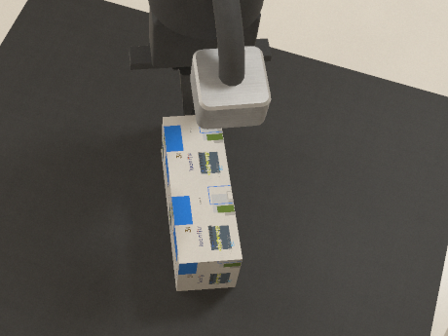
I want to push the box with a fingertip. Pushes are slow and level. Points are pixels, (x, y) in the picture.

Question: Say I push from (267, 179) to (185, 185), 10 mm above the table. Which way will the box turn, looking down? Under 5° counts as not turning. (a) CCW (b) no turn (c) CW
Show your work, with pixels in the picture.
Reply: In the picture, it goes mostly left.
The center of mass is at (198, 200). Projected to the push's height, it's at (197, 209).
The push's line passes above the center of mass.
Pushing left, above the center of mass, turns it counterclockwise.
Answer: a
